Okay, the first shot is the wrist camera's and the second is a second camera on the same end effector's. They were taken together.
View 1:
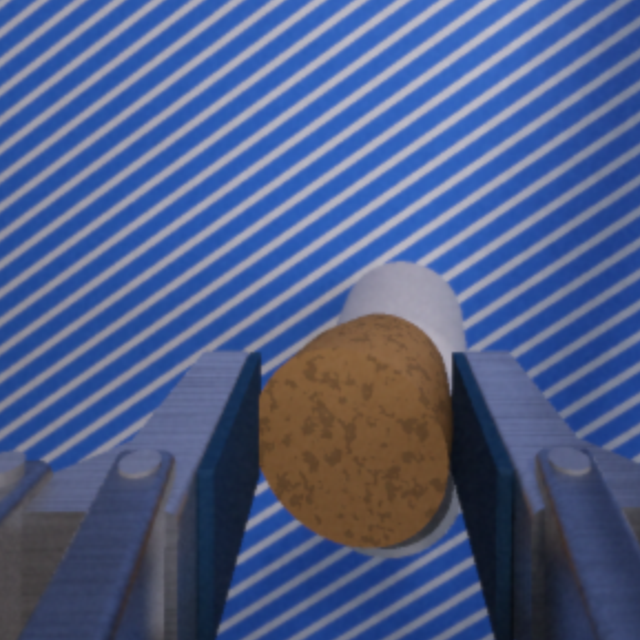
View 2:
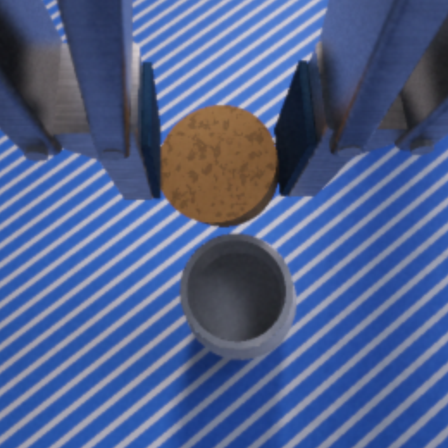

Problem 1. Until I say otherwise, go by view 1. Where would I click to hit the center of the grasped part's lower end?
[386, 374]
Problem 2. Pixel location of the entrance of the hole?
[382, 479]
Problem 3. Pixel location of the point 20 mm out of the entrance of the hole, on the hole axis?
[374, 543]
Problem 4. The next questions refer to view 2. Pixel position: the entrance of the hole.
[235, 289]
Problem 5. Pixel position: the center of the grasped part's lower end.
[235, 185]
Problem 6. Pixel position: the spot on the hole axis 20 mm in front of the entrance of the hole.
[233, 282]
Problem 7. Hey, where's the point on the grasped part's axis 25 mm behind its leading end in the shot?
[215, 162]
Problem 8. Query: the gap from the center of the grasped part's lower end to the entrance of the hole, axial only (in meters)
0.0144 m
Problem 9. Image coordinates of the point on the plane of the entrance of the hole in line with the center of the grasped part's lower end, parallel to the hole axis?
[236, 197]
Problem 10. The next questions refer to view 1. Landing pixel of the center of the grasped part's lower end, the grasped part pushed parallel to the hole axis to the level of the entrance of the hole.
[390, 345]
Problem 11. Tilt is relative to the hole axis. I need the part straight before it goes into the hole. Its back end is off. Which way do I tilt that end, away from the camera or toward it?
Toward the camera.
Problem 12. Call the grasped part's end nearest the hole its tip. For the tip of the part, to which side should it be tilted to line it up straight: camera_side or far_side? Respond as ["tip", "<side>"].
["tip", "far_side"]
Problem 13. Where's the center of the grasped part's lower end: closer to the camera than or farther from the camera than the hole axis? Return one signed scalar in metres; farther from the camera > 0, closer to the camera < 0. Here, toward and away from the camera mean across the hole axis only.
-0.0312
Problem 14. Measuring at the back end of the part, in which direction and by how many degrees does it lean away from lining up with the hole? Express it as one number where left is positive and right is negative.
+10°
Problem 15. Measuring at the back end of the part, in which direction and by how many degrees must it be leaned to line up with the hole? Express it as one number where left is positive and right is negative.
-10°
